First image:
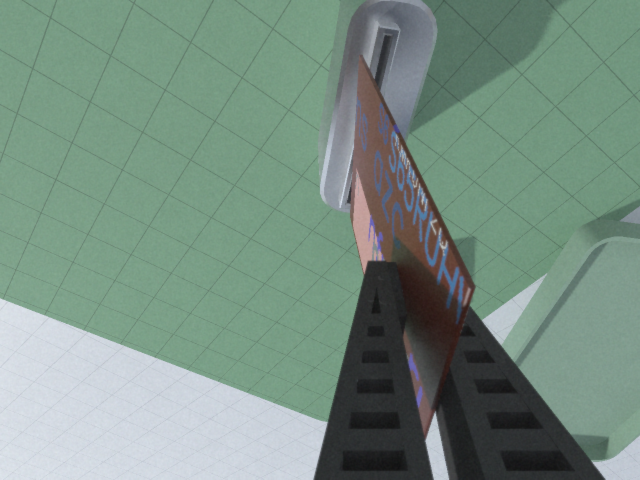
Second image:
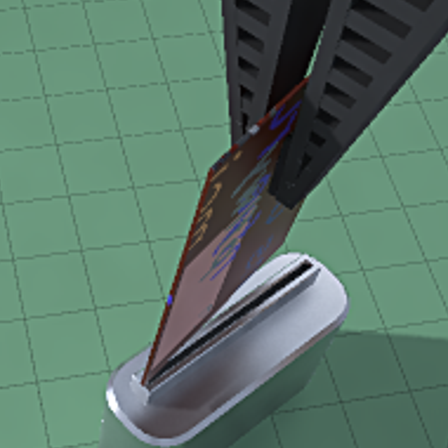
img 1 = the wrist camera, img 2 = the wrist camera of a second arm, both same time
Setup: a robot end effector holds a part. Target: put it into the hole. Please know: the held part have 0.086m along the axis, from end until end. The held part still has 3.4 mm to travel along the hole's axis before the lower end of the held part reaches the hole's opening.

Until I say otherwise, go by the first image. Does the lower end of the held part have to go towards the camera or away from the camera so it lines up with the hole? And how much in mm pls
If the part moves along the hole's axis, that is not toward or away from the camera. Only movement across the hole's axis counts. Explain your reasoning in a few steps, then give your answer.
The first image: tip at (355, 145), hole at (366, 130)
The second image: tip at (213, 312), hole at (231, 319)
Let g be the gap along the axis, d the offset away from the first image's camera, and s the offset to the right in the first image
s ≈ -4.3 mm
In the first image it looks 3.4 mm out along the axis: 0.42 g + 0.91 d + 0.03 s = 3.4
In the second image it looks 0.3 mm out along the axis: 0.54 g - 0.84 d - 0.1 s = 0.3
Solving: g = 3.4 mm, d = 2.3 mm
Answer: towards, 2.3 mm
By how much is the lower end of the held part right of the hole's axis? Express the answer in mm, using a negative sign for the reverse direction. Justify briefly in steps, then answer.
Tip at (355, 145), hole at (366, 130)
Gap along the axis ≈ 3.4 mm
Pushed straight in, it lands at (354, 140)
Its miss has a component of 13.9 px left
Scale that way ≈ 3.26 px/mm
Offset = 13.9 / 3.26 = 4.3 mm
Answer: -4.3
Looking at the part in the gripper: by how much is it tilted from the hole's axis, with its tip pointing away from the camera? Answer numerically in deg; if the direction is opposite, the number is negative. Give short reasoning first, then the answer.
If it were straight, the part would be seen about 27° from end-on
It's seen about 30° from end-on
Its tail end leans 30 - 27 = 3° away from the camera, so its tip points towards the camera
Answer: -3
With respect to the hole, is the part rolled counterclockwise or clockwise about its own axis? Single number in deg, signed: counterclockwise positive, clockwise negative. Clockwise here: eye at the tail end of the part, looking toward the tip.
9
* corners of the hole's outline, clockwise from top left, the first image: (384, 37), (390, 38), (352, 203), (346, 202)
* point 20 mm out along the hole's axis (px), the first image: (373, 161)
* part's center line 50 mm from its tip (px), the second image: (263, 196)
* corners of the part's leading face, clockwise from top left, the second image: (276, 246), (278, 248), (146, 383), (144, 380)
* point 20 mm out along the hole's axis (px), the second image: (247, 274)
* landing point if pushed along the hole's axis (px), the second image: (211, 319)
